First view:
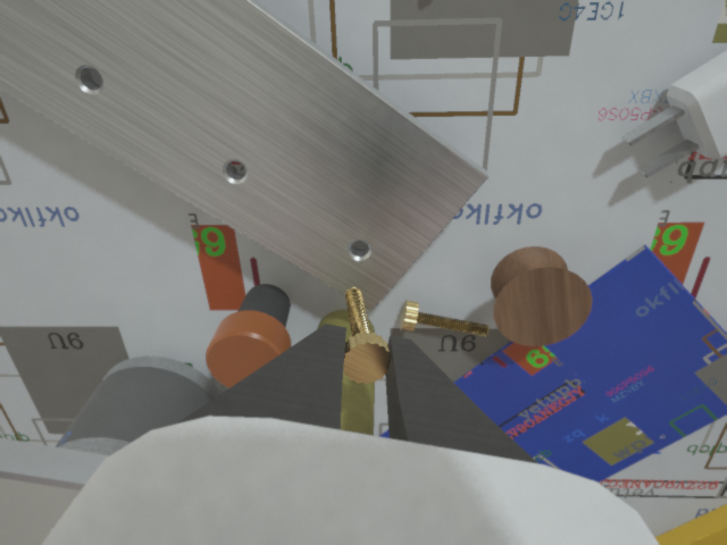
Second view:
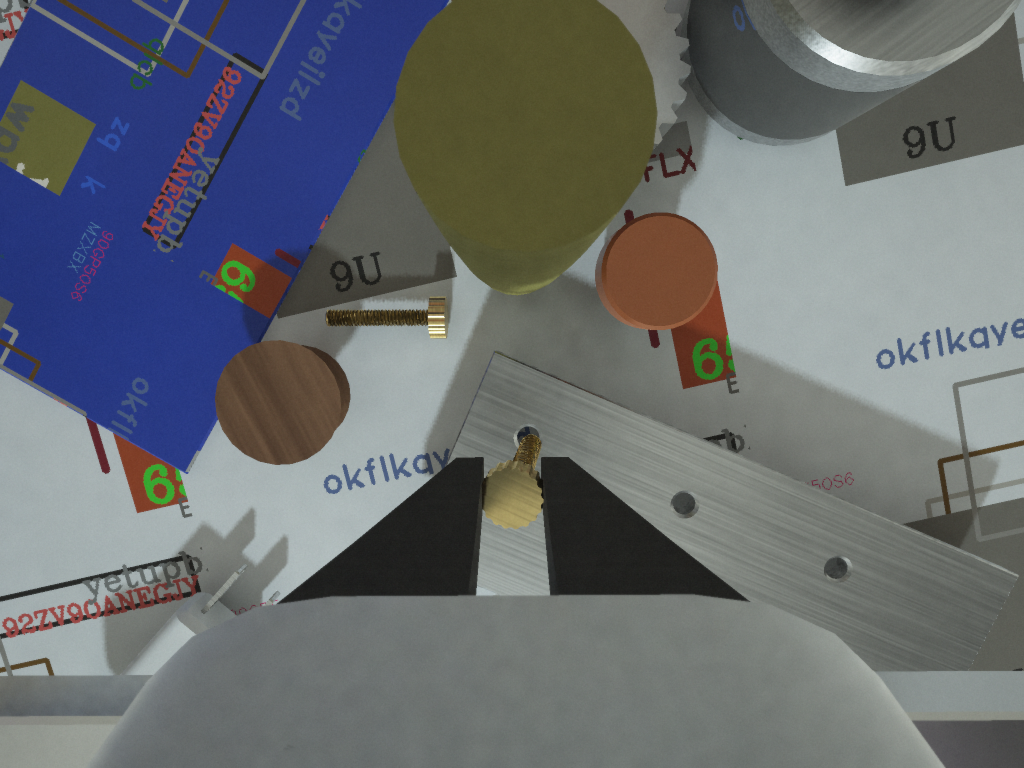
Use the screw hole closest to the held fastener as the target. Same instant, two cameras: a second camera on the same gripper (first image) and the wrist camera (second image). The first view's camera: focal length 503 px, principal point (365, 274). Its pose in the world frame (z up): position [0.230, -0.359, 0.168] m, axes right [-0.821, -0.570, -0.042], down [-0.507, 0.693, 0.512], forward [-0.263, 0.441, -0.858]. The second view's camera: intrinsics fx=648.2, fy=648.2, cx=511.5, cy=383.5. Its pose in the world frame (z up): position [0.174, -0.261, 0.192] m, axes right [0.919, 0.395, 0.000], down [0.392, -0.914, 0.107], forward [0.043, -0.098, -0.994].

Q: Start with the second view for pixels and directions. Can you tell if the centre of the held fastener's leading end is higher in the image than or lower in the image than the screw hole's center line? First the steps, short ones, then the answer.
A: Leading end at (531, 444), screw hole at (528, 438)
Gap along the axis ≈ 22.5 mm
Pushed straight in, it lands at (528, 427)
Its miss has a component of 10.8 px toward the top of the picture
Scale that way ≈ 3.67 px/mm
Offset = 10.8 / 3.67 = 2.9 mm
Answer: higher
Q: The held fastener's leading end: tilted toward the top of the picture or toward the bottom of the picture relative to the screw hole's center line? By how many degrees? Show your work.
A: Leading end at (531, 444)
30 mm back along its center line: (513, 490)
If it were straight, that would be at (536, 475)
The difference has a component of 15.6 px toward the bottom of the picture
At about 5.19 px/mm, that's 15.6 / 5.19 = 3.0 mm
Its rear end leans asin(3.0 / 30) = 6° that way, so its leading end points toward the top of the picture
Answer: 6° up
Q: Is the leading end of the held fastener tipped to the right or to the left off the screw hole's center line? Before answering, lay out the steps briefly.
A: Leading end at (531, 444)
30 mm back along its center line: (513, 490)
If it were straight, that would be at (536, 475)
The difference has a component of 22.3 px to the left
At about 5.31 px/mm, that's 22.3 / 5.31 = 4.2 mm
Its rear end leans asin(4.2 / 30) = 8° that way, so its leading end points to the right
Answer: right
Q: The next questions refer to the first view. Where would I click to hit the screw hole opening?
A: (359, 250)
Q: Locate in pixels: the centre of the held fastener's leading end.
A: (353, 294)
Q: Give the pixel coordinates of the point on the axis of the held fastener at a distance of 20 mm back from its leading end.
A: (360, 331)
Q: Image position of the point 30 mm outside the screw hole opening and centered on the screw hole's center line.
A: (354, 300)
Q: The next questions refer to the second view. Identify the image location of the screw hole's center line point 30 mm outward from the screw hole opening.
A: (531, 463)
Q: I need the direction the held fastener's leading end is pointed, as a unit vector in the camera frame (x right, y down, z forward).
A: [0.14, -0.21, 0.97]
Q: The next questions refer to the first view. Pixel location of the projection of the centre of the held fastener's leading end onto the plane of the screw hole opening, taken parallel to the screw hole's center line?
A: (357, 257)
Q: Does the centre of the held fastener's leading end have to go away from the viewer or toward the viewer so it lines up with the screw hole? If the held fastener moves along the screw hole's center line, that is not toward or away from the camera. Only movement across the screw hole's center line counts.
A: toward
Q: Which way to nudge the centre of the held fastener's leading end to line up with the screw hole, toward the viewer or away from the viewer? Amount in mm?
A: 2.9 mm toward
